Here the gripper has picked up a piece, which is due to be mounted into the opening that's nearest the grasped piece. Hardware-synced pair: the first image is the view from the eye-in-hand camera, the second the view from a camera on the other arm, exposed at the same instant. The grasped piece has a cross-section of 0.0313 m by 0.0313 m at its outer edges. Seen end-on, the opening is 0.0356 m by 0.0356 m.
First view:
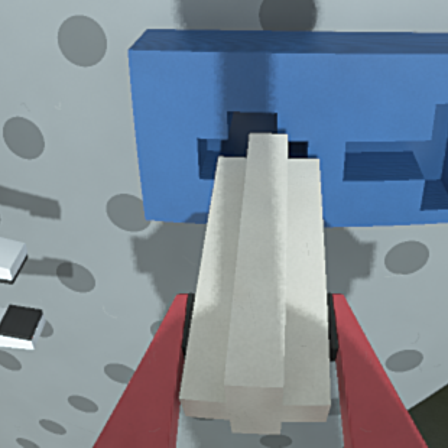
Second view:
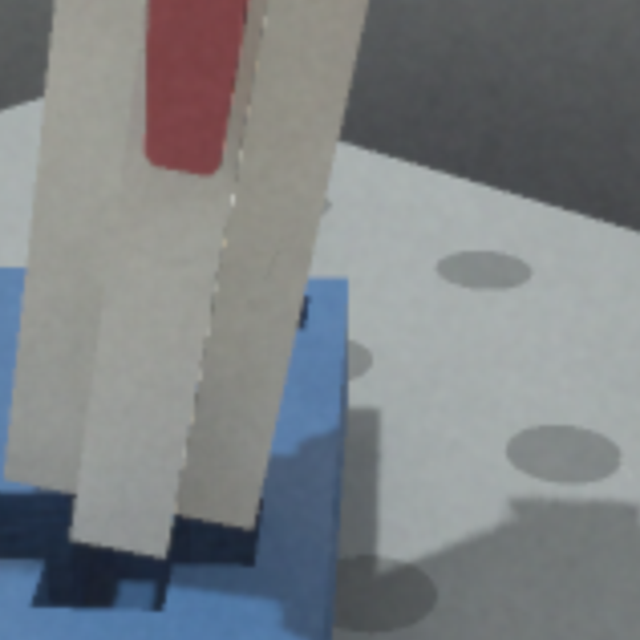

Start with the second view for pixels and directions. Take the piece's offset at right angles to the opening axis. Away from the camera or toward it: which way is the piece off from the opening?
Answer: away
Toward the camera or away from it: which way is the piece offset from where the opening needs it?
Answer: Away
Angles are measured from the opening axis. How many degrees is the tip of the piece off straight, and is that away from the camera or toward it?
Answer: 2.2°, away from the camera
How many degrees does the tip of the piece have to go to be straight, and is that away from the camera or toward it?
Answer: 2.2°, toward the camera
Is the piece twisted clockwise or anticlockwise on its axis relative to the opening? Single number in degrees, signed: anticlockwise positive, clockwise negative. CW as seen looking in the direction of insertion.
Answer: +0.1
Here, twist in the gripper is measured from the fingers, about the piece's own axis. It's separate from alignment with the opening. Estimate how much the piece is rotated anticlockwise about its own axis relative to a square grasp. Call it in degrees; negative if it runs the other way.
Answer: +0.6
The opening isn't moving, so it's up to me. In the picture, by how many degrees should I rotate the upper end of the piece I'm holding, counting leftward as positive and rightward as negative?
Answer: 11.3°
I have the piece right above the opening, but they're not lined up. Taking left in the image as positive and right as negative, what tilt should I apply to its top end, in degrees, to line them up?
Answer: 11.3°
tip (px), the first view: [268, 171]
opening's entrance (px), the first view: [252, 161]
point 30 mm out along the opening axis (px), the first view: [245, 215]
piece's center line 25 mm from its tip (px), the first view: [265, 230]
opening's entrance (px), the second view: [118, 527]
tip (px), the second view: [135, 481]
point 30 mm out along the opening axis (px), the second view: [100, 309]
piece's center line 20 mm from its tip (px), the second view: [158, 343]
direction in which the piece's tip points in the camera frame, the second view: [-0.24, 0.79, 0.57]
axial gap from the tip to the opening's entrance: 4 mm
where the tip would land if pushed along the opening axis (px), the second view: [137, 505]
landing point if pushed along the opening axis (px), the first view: [269, 165]
